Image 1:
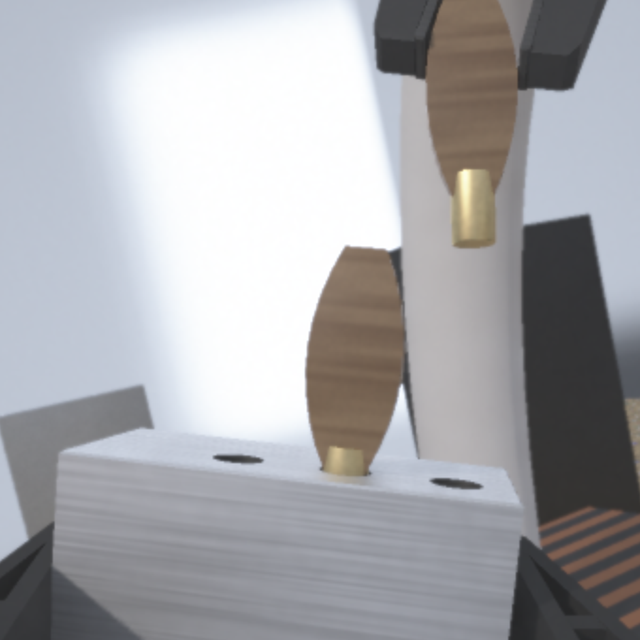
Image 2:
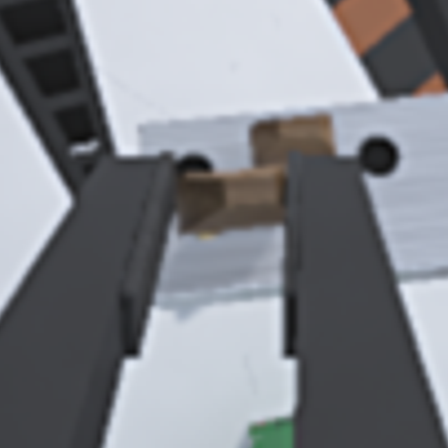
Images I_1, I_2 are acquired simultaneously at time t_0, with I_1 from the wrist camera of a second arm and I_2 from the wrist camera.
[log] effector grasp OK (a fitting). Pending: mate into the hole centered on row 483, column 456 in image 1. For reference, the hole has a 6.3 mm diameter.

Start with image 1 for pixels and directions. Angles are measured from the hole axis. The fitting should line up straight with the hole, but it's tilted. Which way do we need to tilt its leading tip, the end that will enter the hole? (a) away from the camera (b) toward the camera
a

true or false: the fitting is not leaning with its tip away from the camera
true

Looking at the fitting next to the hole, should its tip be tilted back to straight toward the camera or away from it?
Its tip should be tilted back away from the camera.

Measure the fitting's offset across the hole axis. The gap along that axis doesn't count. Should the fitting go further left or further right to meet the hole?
right

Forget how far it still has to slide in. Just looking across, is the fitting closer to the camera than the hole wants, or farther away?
farther away

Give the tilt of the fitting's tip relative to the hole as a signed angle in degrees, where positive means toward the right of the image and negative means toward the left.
+7°

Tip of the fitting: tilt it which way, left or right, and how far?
7° to the left

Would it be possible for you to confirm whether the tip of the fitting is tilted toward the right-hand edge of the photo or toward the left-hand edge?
It is tilted toward the right-hand edge.
